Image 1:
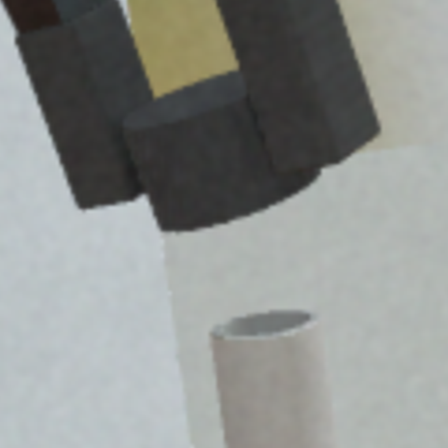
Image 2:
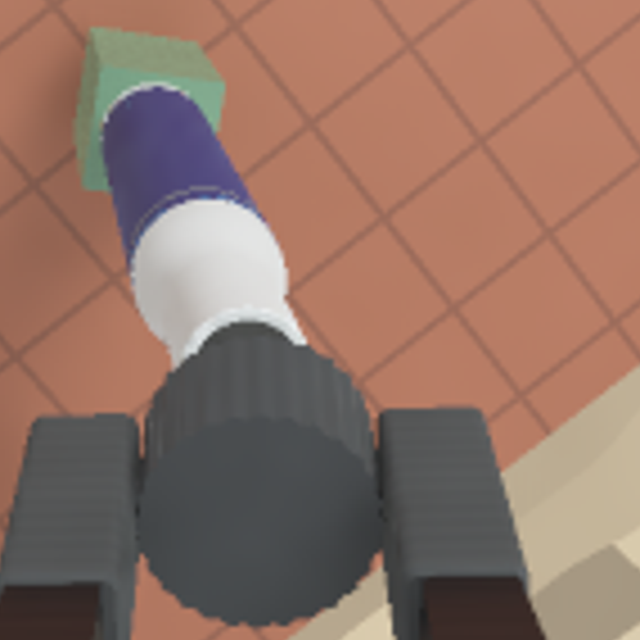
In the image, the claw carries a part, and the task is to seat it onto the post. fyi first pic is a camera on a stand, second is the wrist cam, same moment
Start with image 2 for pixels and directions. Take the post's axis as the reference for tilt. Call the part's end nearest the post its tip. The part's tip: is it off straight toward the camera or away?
Toward, by 6°.
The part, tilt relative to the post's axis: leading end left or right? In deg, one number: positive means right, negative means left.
10
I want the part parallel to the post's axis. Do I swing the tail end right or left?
Right
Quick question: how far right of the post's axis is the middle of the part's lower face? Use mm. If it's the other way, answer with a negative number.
-1.1
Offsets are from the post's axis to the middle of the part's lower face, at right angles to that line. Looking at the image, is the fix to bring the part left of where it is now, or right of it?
The fix is to bring it right.
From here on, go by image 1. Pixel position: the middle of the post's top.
(265, 323)
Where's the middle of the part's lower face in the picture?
(240, 198)
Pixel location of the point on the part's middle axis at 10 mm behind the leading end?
(212, 120)
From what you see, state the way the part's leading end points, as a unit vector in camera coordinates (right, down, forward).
[0.31, 0.92, 0.26]
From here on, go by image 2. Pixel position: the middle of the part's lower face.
(257, 437)
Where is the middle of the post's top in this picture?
(246, 373)
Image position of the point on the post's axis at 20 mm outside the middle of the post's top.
(278, 456)
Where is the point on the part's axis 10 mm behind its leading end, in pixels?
(259, 502)
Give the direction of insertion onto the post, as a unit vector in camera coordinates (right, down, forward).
[-0.13, -0.21, 0.97]
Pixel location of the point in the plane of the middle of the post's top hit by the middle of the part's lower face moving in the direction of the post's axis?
(234, 374)
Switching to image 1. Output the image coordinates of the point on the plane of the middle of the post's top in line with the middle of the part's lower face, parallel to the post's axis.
(257, 323)
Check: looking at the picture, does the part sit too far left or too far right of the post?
Too far left
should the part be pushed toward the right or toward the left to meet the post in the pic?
toward the right
